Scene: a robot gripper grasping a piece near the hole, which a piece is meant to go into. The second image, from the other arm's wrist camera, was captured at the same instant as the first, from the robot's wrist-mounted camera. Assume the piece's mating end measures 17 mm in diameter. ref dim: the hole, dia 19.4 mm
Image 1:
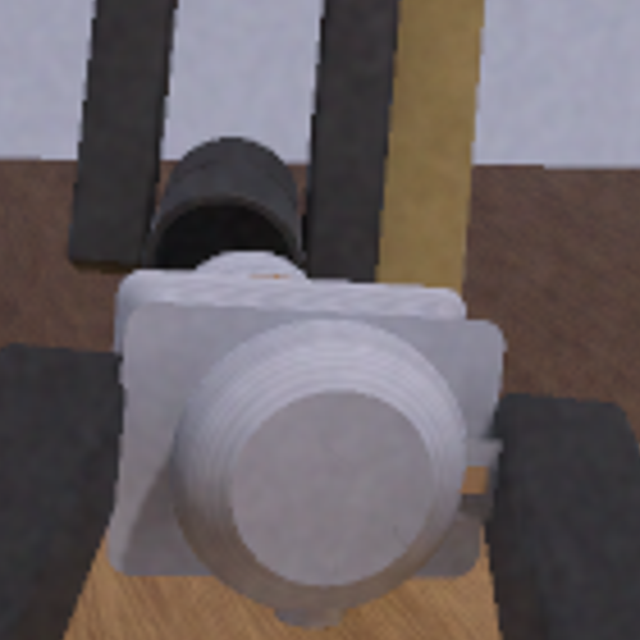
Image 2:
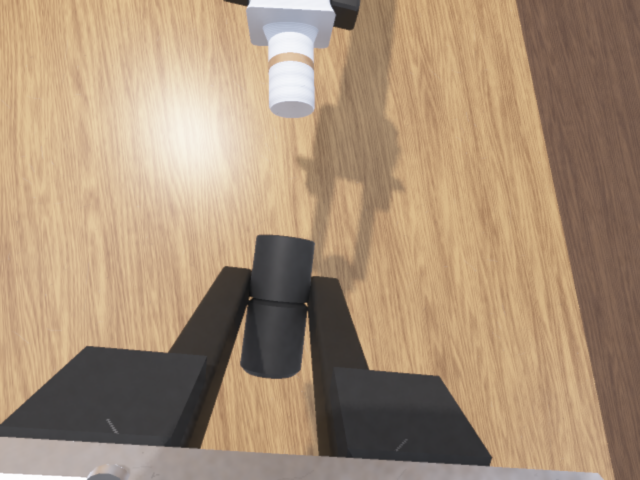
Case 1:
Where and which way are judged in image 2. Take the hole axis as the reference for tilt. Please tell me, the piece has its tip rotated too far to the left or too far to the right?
Too far to the right.
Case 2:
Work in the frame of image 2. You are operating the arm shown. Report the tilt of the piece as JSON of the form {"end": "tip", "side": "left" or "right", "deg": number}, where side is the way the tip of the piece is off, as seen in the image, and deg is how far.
{"end": "tip", "side": "right", "deg": 8}
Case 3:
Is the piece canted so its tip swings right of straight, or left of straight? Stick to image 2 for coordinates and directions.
Right
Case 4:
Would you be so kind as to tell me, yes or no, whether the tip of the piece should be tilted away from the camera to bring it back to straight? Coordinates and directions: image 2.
No
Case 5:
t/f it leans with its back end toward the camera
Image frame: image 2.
true
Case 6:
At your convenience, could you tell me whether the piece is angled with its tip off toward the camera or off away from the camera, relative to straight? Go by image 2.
Away
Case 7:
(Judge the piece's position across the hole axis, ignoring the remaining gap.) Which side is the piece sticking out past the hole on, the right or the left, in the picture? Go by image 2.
left
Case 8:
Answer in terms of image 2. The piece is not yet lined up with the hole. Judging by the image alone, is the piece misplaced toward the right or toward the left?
Toward the left
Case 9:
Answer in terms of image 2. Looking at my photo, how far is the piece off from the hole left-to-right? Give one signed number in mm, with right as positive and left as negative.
-4 mm
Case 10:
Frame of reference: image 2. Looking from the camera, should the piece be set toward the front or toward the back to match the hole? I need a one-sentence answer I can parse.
It should be set toward the back.
